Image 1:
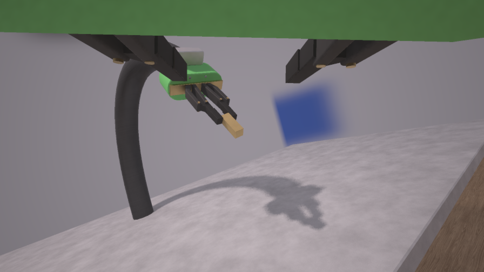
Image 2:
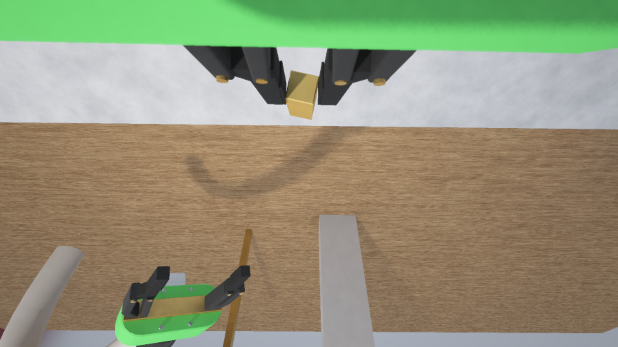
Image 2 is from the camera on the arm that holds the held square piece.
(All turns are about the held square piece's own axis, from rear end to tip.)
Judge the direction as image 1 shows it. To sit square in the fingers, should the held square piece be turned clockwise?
Yes
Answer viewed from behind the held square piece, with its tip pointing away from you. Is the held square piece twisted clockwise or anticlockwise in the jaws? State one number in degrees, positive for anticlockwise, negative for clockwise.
-12
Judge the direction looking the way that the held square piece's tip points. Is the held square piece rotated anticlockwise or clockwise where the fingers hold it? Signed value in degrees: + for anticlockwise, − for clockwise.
-12
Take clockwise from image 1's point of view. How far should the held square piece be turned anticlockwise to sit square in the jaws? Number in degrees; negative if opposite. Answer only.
-12
